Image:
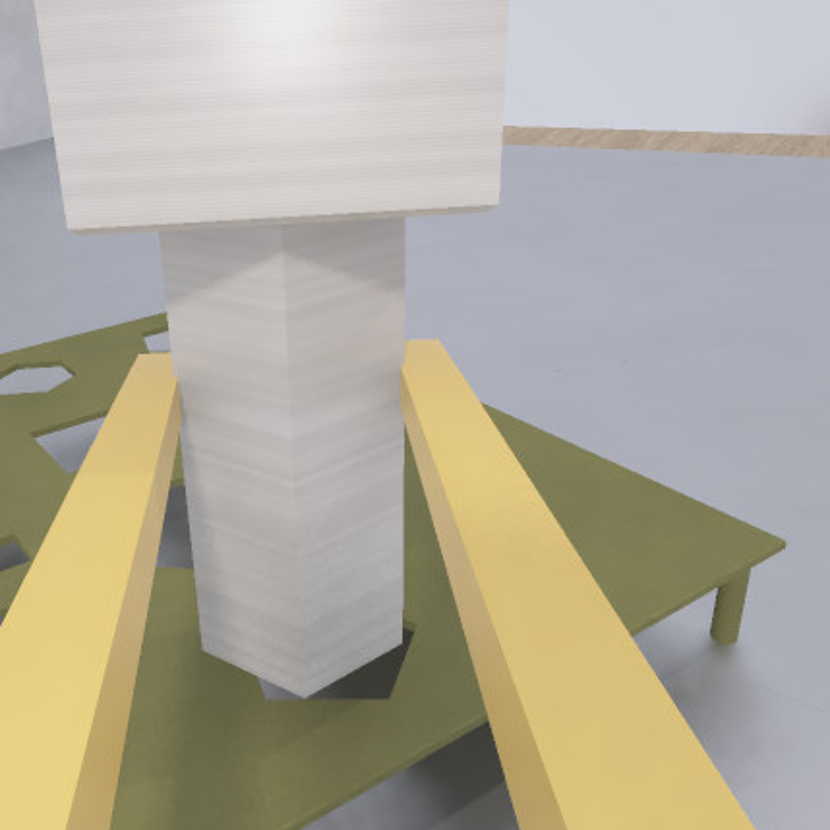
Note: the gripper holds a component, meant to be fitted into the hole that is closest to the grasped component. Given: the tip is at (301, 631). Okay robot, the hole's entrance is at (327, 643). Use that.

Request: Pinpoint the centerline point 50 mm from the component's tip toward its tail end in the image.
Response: (286, 337)
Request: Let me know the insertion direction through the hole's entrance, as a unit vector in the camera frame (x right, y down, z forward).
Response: [0.06, 0.91, 0.41]
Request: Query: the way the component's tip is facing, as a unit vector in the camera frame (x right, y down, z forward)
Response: [0.06, 0.91, 0.41]
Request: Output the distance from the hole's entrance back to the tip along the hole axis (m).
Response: 0.008 m
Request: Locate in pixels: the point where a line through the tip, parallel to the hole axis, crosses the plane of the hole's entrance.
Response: (303, 672)
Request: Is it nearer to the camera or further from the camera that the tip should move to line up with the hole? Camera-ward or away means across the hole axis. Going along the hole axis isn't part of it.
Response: Further
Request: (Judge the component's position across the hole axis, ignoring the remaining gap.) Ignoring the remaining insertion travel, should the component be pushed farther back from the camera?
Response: Yes.
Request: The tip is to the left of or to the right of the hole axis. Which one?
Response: Left
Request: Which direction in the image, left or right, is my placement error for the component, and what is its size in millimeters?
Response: Left, 4 mm
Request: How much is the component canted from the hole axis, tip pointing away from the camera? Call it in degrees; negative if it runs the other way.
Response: 0.0
